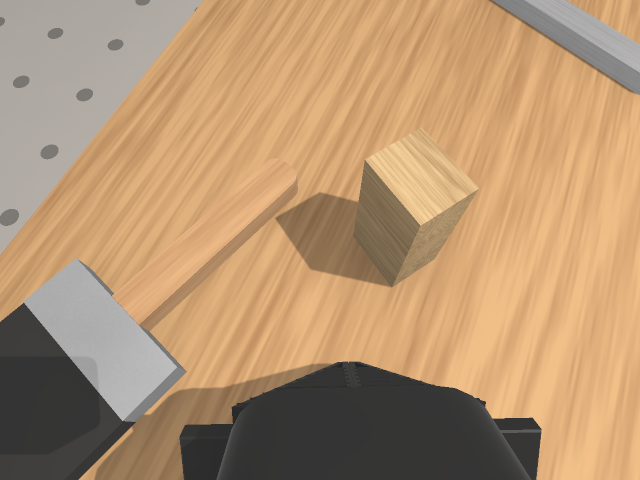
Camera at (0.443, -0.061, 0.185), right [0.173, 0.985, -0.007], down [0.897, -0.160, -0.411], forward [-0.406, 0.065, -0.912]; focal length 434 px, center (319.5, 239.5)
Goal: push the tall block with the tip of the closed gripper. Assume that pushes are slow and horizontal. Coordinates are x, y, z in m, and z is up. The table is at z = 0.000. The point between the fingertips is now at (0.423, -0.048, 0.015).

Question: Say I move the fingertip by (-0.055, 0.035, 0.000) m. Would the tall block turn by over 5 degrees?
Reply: Yes.
